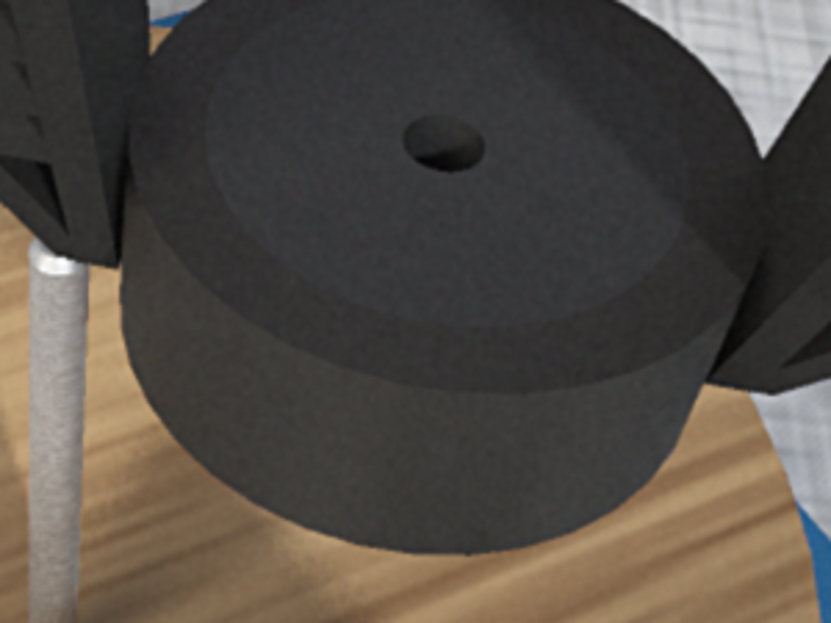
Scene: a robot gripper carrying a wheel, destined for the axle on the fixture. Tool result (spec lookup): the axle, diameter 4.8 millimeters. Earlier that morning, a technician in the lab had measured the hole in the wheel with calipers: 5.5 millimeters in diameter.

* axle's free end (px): (59, 244)
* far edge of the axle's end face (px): (62, 229)
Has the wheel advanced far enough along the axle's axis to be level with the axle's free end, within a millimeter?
yes
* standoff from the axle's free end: 0.3 mm
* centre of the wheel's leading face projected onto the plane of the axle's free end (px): (402, 321)
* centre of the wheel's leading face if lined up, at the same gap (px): (59, 241)
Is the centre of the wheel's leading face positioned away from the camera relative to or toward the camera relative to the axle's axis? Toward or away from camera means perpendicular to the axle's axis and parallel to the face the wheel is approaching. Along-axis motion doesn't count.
toward
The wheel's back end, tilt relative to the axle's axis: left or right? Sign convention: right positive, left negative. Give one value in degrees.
0.0
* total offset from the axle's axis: 26.4 mm
